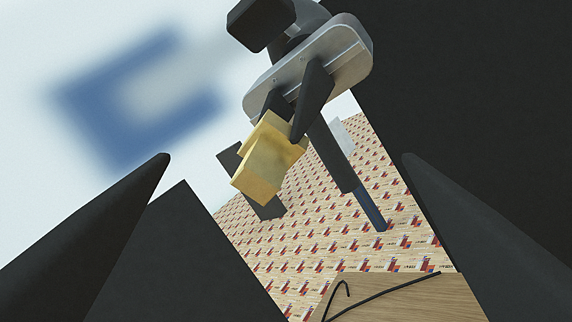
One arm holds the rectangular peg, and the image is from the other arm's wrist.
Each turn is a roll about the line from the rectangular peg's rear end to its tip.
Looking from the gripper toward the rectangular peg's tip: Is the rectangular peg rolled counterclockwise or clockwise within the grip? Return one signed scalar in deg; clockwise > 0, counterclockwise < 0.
15

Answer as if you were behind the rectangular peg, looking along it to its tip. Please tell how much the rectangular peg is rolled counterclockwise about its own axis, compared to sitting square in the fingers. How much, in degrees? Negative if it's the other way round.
-15

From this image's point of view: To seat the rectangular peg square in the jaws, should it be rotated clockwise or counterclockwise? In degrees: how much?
Clockwise, 15°
